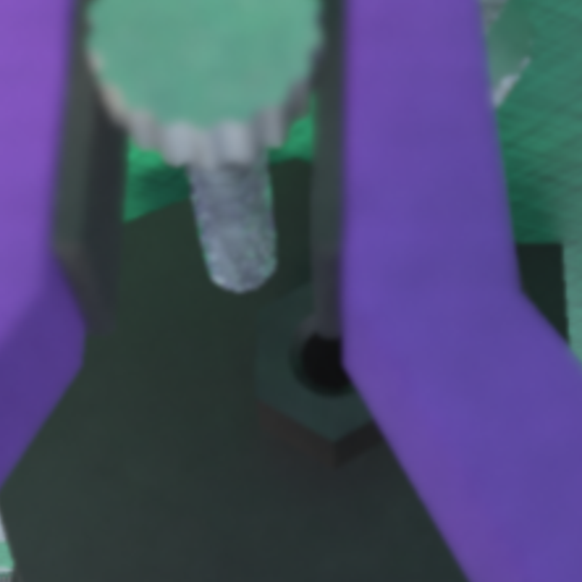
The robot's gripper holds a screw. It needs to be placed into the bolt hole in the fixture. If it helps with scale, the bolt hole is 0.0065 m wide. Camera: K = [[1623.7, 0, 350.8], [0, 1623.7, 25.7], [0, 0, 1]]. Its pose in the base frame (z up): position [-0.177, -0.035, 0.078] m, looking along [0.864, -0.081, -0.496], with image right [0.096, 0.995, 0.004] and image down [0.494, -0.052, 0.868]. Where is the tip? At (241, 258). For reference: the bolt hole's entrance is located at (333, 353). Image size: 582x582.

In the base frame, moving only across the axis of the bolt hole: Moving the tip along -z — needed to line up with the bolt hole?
no
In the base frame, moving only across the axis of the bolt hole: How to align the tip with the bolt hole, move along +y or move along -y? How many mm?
7.5 mm +y
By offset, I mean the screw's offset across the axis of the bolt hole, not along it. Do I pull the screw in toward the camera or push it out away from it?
Pull it in toward the camera, 1.5 mm.
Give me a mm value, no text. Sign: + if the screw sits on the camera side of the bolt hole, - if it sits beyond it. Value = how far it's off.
-1.5
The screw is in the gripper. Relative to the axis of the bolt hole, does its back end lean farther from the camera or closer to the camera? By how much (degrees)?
2° closer
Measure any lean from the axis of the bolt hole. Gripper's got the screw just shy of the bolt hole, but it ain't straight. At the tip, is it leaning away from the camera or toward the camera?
Away
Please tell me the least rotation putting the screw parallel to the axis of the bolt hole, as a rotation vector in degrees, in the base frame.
[0, -2, 1]
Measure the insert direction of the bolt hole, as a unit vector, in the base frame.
[1.00, -0.09, 0.00]
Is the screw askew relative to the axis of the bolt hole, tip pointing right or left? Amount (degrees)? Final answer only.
0°
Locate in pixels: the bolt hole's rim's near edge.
(337, 385)
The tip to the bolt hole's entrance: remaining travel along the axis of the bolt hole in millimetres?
23.3 mm
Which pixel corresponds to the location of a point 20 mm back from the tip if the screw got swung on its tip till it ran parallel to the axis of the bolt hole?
(225, 158)
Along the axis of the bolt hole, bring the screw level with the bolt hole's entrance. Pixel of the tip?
(256, 347)
